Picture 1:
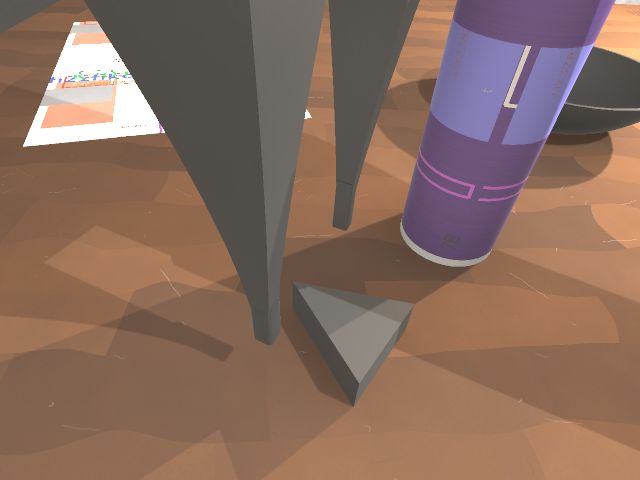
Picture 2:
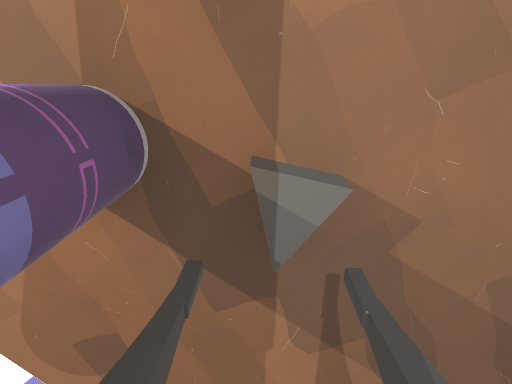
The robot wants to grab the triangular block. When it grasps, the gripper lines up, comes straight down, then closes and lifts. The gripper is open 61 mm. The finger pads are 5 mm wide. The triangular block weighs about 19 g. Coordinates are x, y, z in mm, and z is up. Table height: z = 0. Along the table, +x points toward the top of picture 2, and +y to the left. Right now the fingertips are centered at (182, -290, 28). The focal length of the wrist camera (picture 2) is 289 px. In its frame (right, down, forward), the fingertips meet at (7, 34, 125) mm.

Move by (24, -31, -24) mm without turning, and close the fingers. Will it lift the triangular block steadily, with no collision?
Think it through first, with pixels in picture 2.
Open fingertips: (274, 196) and (402, 201)
Their height above the table: 4 mm
Way in: a finger hits the triangular block at (259, 201).
Answer: No

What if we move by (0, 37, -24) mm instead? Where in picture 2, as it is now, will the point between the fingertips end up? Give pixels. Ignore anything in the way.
(199, 241)
